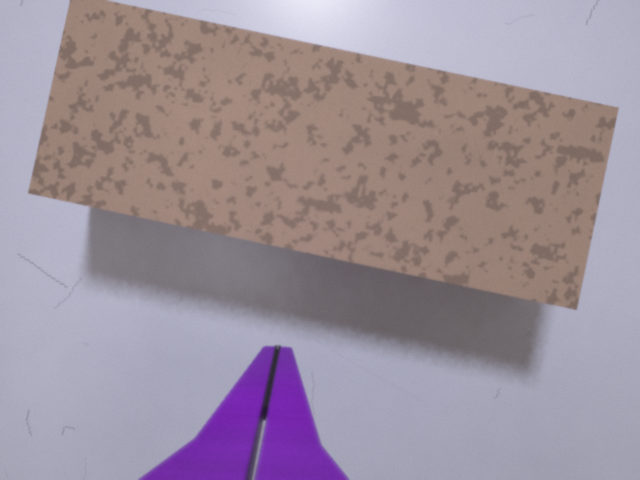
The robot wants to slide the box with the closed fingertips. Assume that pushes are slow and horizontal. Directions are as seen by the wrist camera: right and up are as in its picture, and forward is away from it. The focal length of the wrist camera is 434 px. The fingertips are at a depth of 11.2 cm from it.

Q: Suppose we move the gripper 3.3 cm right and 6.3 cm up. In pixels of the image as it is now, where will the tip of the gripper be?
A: [404, 106]

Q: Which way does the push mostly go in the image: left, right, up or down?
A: up

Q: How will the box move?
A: It slides, and turns counterclockwise by about 30° (seen from above).
